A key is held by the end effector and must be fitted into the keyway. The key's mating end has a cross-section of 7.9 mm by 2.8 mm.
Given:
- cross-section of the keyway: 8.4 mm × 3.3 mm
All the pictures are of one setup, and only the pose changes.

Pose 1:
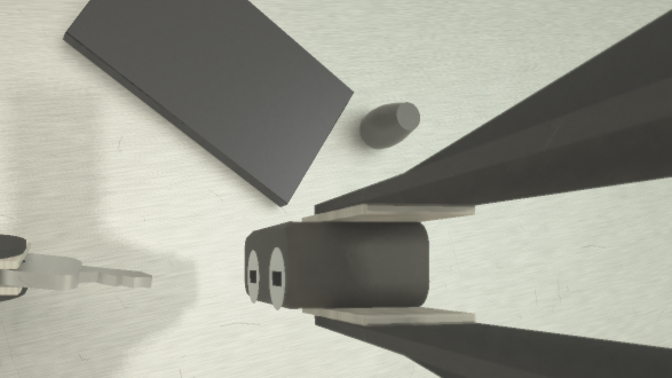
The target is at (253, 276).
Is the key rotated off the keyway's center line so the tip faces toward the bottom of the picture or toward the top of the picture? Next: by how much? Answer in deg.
down, 6°

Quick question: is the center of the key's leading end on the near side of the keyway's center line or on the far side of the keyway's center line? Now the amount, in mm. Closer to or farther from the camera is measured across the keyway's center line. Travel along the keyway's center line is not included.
far side, 3.1 mm

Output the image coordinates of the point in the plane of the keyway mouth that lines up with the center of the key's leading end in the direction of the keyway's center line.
(250, 280)

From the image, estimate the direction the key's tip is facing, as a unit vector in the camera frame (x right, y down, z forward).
[0.99, 0.10, 0.13]

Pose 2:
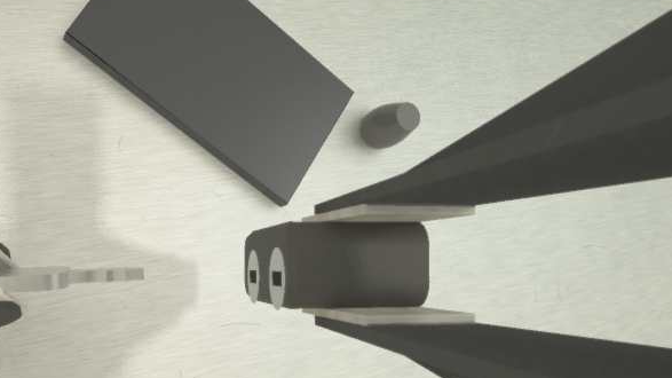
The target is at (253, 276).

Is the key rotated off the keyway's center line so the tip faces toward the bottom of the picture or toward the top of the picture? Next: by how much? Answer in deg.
up, 2°

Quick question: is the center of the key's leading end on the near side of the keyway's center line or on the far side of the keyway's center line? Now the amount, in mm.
near side, 2.1 mm

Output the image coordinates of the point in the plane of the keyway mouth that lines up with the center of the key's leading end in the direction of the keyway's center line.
(255, 272)

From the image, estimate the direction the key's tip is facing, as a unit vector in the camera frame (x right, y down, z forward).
[0.99, -0.05, 0.13]

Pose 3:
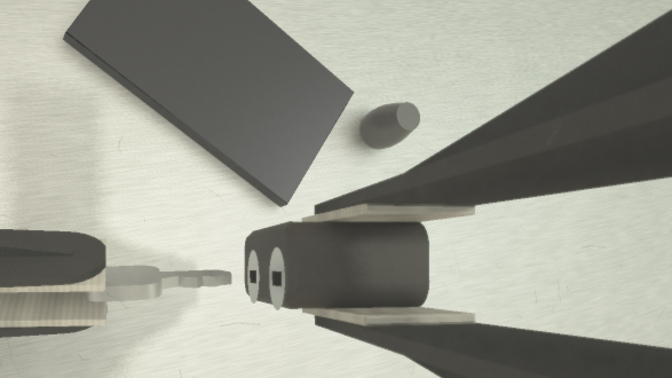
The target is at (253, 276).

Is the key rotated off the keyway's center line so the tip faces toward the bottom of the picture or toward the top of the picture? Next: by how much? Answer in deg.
up, 2°

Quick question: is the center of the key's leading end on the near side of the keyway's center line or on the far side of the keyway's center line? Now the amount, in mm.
far side, 1.4 mm

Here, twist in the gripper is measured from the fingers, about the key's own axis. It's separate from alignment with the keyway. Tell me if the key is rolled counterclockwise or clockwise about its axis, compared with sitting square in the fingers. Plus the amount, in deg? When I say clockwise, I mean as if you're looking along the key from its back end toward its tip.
counterclockwise, 17°

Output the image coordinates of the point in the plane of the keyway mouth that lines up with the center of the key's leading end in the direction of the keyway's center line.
(252, 277)

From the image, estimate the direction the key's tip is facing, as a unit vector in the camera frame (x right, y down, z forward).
[0.99, -0.04, 0.13]

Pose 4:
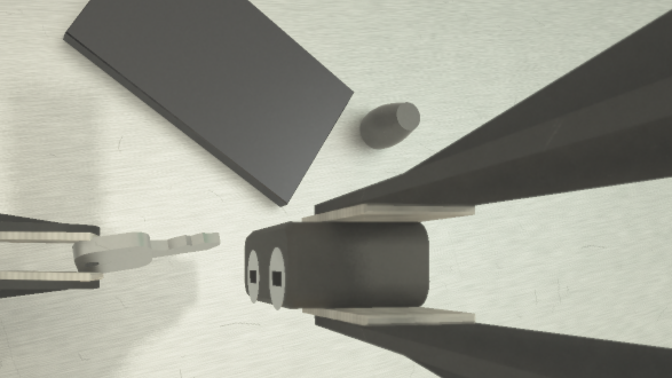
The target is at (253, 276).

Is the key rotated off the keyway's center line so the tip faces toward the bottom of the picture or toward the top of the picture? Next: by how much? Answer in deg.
up, 8°

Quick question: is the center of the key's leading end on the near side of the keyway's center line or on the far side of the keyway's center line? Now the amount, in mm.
far side, 4.8 mm

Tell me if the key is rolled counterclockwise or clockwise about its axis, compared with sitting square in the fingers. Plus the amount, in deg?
counterclockwise, 16°

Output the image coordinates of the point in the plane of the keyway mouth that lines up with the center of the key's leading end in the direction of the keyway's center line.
(249, 238)

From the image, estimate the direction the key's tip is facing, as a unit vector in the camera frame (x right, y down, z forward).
[0.98, -0.15, 0.12]

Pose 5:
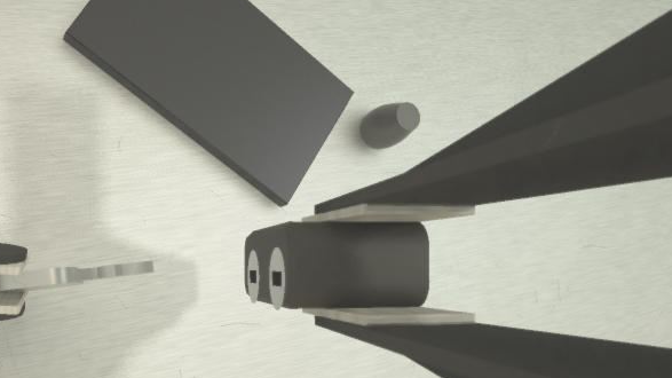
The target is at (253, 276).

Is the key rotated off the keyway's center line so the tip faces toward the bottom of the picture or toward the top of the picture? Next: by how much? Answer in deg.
up, 7°

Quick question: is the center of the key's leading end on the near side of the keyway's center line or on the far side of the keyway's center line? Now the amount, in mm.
near side, 4.3 mm

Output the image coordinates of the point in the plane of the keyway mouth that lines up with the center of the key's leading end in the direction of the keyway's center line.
(256, 265)

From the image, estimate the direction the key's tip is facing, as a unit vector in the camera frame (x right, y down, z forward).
[0.99, -0.12, 0.02]

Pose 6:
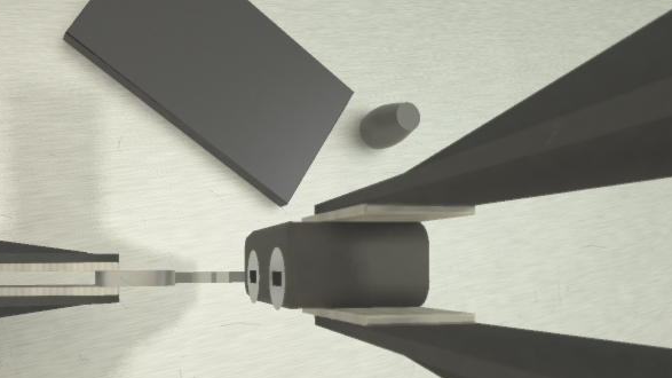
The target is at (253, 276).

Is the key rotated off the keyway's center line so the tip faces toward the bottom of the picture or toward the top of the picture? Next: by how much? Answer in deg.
0°

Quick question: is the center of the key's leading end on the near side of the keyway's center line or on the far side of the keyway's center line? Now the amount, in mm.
0.0 mm

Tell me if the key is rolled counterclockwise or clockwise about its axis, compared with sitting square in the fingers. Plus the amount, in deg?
0°

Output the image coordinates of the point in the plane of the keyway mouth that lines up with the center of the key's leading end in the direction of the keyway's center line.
(253, 276)

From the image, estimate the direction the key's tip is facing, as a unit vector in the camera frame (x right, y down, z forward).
[0.99, -0.01, 0.13]

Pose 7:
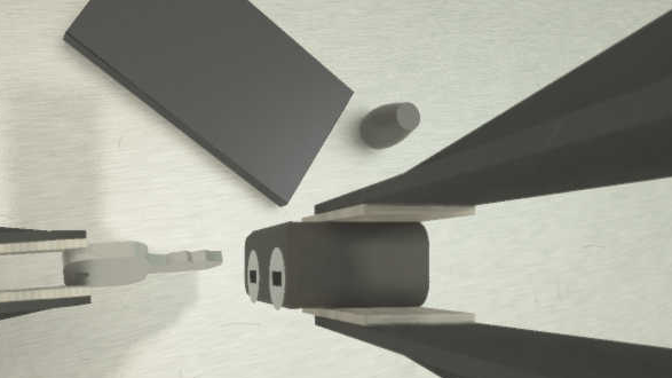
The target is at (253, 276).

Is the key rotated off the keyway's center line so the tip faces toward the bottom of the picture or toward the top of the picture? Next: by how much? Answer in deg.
up, 4°

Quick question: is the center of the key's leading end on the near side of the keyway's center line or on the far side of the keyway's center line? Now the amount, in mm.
near side, 8.0 mm

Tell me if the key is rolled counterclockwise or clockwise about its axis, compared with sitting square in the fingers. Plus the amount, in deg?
counterclockwise, 20°

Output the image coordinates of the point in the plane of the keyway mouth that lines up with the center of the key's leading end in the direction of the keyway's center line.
(260, 257)

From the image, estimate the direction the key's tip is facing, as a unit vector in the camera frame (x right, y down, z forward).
[0.97, -0.07, 0.21]

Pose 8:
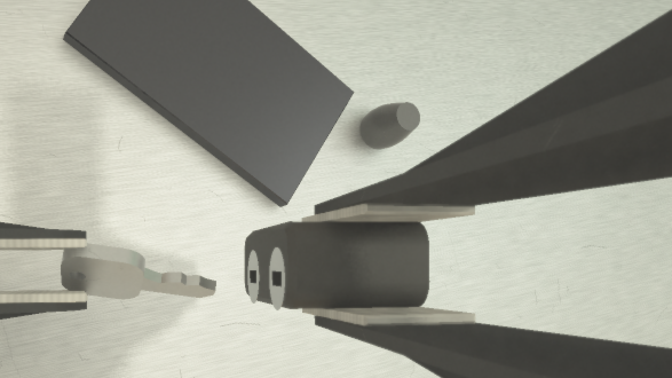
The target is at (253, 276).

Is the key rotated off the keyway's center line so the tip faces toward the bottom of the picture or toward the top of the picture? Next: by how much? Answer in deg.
down, 8°

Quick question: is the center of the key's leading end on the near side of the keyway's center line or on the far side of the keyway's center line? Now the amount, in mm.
near side, 3.9 mm

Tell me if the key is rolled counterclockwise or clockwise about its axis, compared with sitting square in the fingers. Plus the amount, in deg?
counterclockwise, 28°

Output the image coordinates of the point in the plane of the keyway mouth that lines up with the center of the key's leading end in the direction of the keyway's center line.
(256, 287)

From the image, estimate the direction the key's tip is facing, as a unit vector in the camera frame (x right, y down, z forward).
[0.98, 0.14, 0.14]
